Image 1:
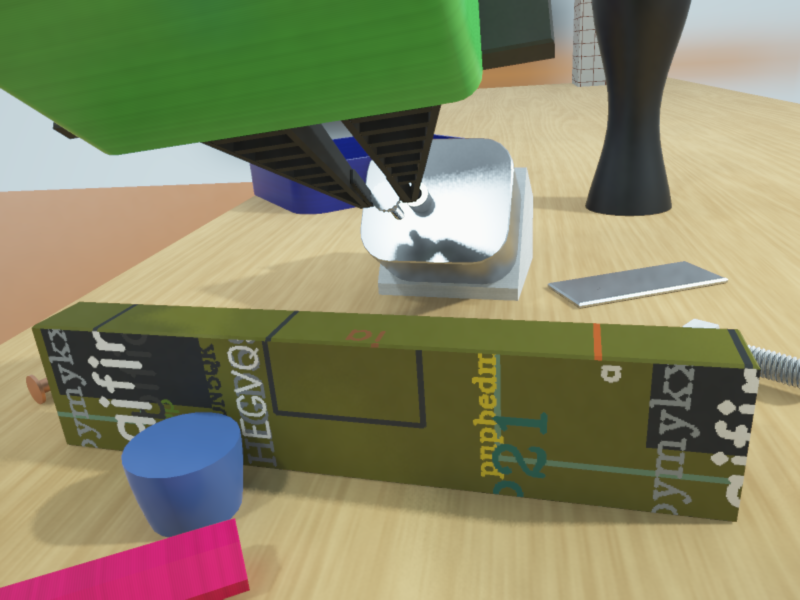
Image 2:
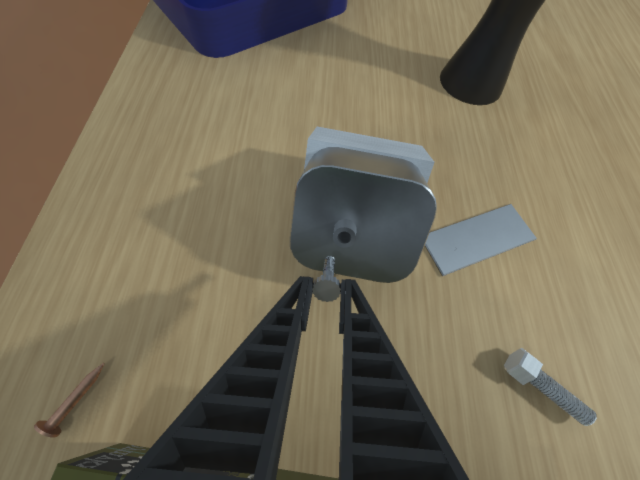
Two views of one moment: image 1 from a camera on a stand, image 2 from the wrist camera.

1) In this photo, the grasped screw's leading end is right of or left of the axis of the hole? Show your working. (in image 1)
Tip at (399,215), hole at (415,193)
Gap along the axis ≈ 3.3 mm
Pushed straight in, it lands at (402,218)
Its miss has a component of 13.1 px left
Scale that way ≈ 2.79 px/mm
Offset = 13.1 / 2.79 = 4.7 mm
Answer: left
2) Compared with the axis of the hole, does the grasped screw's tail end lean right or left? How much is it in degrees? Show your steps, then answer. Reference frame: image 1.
Tip at (399,215)
10 mm back along its center line: (391,204)
If it were straight, that would be at (391,204)
The difference has a component of 0.8 px right
At about 2.94 px/mm, that's 0.8 / 2.94 = 0.3 mm
Its tail end leans asin(0.3 / 10) = 2° that way, so its tip points left
Answer: right, 2 deg
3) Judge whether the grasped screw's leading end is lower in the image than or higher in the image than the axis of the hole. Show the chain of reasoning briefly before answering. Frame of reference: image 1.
Tip at (399,215), hole at (415,193)
Gap along the axis ≈ 3.3 mm
Pushed straight in, it lands at (402,218)
Its miss has a component of 23.3 px down in the image
Scale that way ≈ 2.71 px/mm
Offset = 23.3 / 2.71 = 8.6 mm
Answer: lower
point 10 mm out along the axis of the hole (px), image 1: (407,182)
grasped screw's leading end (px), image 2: (329,260)
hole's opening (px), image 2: (344,237)
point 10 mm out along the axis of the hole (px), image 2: (342,251)
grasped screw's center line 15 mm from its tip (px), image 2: (327,284)
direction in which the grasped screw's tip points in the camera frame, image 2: [0.08, -0.50, 0.86]
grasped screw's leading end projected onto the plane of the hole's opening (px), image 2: (330,255)
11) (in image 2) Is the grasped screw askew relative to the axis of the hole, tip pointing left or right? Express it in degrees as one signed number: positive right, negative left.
-2
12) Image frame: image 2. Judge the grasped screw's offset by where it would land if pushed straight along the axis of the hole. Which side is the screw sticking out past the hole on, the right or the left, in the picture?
left
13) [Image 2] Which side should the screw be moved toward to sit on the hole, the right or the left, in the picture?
right
